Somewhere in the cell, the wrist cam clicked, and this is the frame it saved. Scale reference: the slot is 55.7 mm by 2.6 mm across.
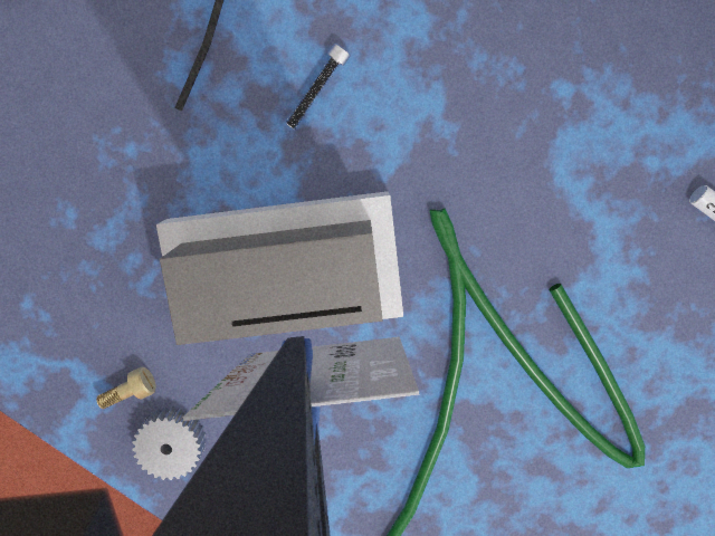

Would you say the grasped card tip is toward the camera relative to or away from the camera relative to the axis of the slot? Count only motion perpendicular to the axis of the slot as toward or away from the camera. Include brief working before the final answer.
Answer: Tip at (324, 346), slot at (296, 316)
Gap along the axis ≈ 44.7 mm
Pushed straight in, it lands at (329, 310)
Its miss has a component of 12.8 px toward the camera
Scale that way ≈ 2.26 px/mm
Offset = 12.8 / 2.26 = 5.7 mm
So: toward
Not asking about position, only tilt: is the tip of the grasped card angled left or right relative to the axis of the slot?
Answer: right
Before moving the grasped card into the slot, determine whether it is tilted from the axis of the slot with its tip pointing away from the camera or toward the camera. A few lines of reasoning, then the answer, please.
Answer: If it were straight, the grasped card would be seen about 20° from end-on
It's seen about 10° from end-on
Its tail end leans 20 - 10 = 10° toward the camera, so its tip points away from the camera
So: away
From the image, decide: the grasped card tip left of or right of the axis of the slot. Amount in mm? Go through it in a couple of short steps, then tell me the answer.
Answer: Tip at (324, 346), slot at (296, 316)
Gap along the axis ≈ 44.7 mm
Pushed straight in, it lands at (329, 310)
Its miss has a component of 31.1 px right
Scale that way ≈ 2.36 px/mm
Offset = 31.1 / 2.36 = 13.2 mm
So: right, 13.2 mm
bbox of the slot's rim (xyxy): [231, 305, 361, 326]
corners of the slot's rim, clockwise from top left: (231, 321), (361, 305), (361, 311), (232, 326)
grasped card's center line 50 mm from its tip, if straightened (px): (315, 406)
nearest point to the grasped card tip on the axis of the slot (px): (285, 353)
